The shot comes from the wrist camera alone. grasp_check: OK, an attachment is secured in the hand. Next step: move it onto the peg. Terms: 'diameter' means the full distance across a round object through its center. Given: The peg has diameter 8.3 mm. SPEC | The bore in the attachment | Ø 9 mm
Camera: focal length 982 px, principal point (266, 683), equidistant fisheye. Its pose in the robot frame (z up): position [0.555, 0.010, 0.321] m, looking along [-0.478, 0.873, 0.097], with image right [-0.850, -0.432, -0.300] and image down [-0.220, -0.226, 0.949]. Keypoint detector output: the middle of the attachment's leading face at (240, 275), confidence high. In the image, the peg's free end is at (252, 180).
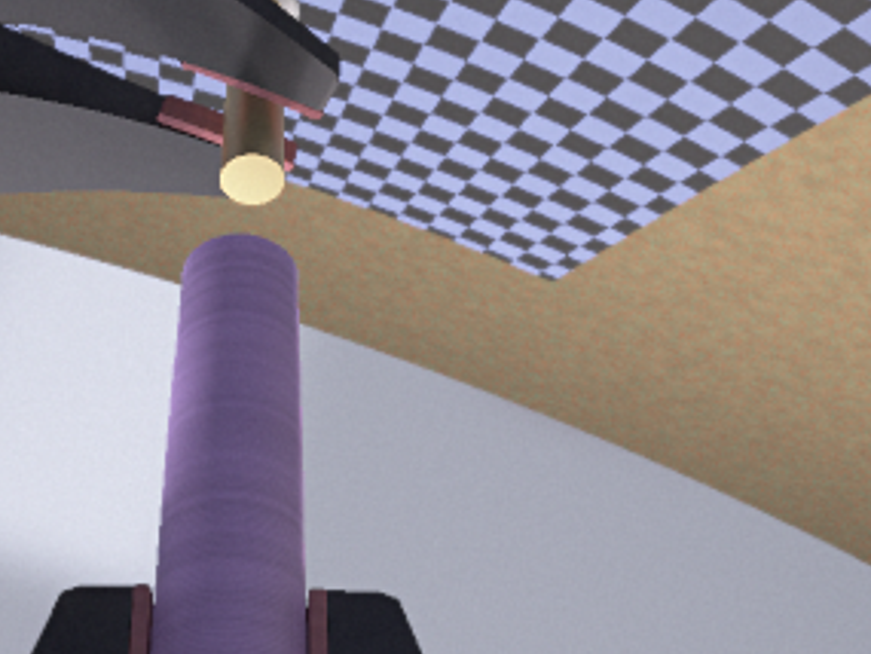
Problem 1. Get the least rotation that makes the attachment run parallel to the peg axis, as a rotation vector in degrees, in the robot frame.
[0, 0, 0]
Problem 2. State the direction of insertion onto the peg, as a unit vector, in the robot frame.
[0.00, 0.56, -0.83]
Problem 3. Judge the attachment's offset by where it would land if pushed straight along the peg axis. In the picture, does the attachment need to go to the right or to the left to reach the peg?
It needs to go to the right.
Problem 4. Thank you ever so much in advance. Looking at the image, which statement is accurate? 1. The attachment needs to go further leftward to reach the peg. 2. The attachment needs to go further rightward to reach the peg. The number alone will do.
2
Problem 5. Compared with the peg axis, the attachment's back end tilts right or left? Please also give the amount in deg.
0°
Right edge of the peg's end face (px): (284, 181)
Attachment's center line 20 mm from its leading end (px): (235, 401)
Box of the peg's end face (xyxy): [220, 154, 284, 204]
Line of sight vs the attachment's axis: 42°
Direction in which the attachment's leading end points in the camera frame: [0.01, -0.91, 0.41]
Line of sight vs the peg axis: 37°
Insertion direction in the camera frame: [0.01, -0.91, 0.41]
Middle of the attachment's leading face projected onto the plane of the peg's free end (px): (243, 186)
